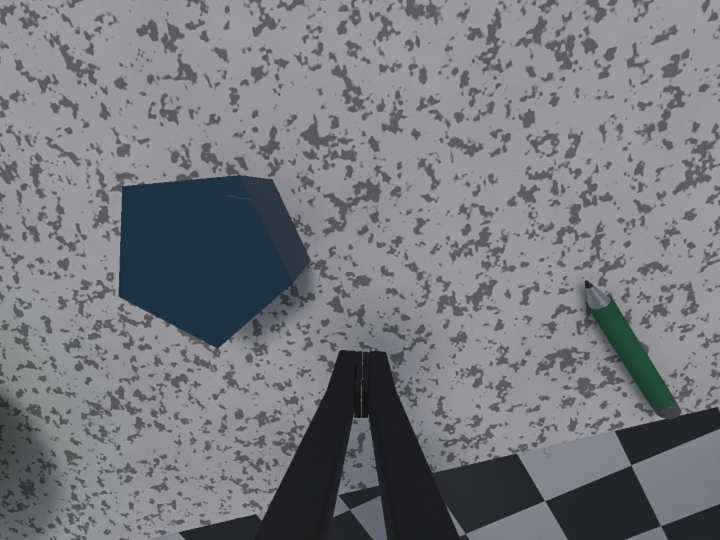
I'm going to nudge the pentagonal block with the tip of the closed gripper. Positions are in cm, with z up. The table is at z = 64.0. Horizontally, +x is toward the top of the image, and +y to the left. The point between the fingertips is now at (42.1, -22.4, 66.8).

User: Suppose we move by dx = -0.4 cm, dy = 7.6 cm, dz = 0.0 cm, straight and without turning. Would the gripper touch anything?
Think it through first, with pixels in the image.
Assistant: Path of the gripper's tip: (362, 362) to (186, 368)
Height above the table: 2.8 cm to 2.8 cm
Nothing is in the way.
Answer: No.
